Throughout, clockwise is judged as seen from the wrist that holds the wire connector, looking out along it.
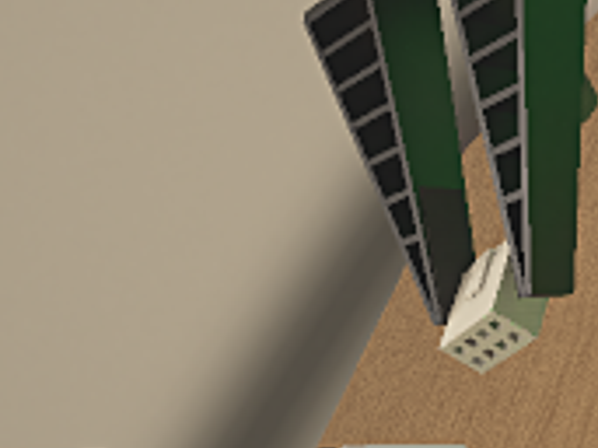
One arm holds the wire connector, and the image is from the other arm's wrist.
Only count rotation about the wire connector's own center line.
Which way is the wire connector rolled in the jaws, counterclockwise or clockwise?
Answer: clockwise
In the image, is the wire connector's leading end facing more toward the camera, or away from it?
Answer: toward
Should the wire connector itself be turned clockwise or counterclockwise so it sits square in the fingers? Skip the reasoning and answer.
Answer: counterclockwise
